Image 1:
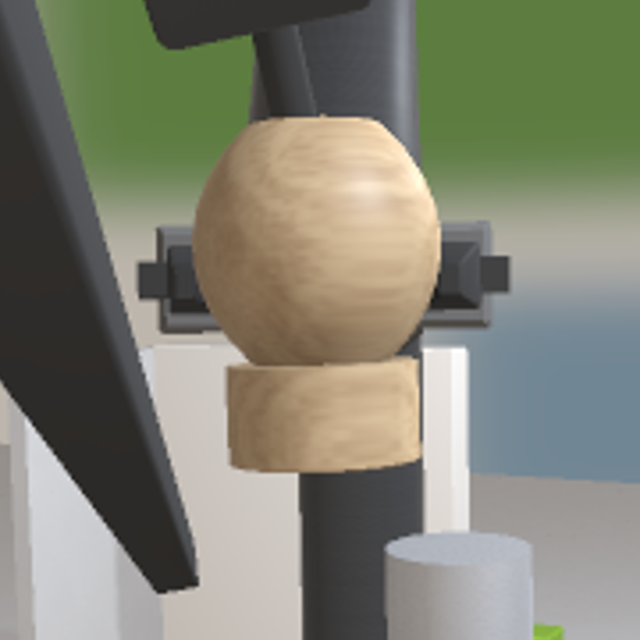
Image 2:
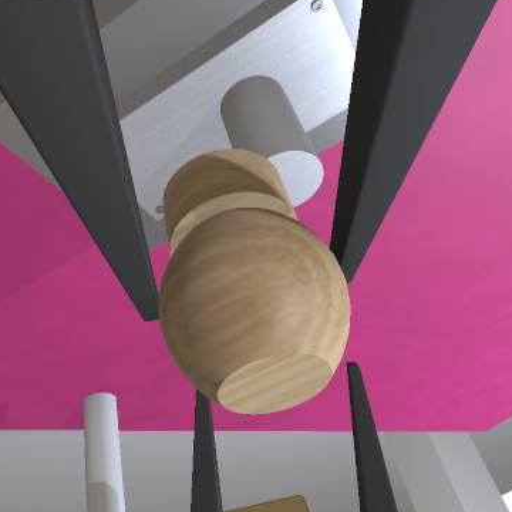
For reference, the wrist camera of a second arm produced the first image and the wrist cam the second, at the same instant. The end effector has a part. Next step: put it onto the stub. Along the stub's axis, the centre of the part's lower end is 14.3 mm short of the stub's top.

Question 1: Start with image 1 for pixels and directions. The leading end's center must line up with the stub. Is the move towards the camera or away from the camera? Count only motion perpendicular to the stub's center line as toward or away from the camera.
towards
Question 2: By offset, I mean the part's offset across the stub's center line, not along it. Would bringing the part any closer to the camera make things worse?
No
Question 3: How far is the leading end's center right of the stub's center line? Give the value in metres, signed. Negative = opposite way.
-0.0239
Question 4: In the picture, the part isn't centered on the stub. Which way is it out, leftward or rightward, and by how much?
Leftward, 23.9 mm
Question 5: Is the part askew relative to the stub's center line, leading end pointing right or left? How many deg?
1° right
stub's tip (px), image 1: [458, 547]
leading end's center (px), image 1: [325, 460]
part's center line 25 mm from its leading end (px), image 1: [320, 325]
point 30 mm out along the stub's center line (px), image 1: [456, 379]
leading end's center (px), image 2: [222, 198]
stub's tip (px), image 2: [285, 182]
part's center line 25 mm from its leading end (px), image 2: [240, 261]
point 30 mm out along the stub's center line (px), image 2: [313, 249]
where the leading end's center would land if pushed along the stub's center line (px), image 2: [213, 166]
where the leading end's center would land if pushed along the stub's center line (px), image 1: [327, 536]
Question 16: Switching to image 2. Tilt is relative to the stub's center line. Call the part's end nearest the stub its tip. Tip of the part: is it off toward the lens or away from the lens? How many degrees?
Away from the lens, 2°
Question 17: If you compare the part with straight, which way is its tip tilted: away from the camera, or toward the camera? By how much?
Away from the camera, 2 degrees
